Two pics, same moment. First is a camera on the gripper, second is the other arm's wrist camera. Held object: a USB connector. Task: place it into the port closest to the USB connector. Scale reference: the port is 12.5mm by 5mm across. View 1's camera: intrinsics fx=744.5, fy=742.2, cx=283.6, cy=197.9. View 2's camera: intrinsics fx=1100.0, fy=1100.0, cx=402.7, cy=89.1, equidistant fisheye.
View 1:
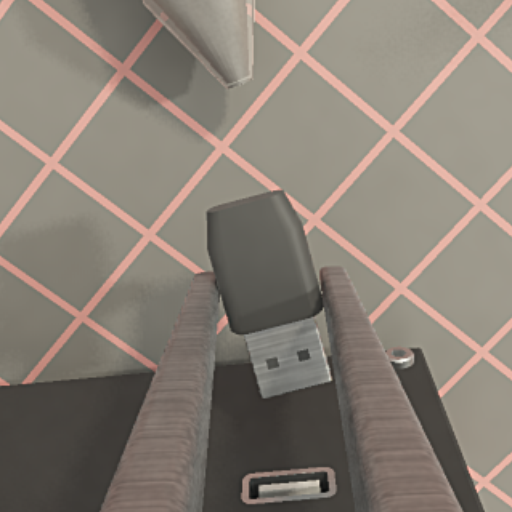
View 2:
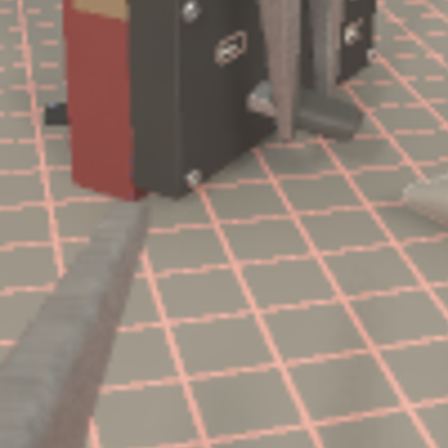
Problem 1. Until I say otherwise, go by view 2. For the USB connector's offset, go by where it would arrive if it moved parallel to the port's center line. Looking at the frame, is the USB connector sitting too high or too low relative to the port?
Too low
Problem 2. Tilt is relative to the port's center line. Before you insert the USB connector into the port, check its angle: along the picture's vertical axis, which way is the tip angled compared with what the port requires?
Up
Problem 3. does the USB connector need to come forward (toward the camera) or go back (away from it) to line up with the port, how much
forward, 2.8 mm
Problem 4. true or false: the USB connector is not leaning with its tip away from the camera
true
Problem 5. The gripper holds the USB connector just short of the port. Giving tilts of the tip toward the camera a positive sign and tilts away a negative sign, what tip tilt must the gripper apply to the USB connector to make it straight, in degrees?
-12°
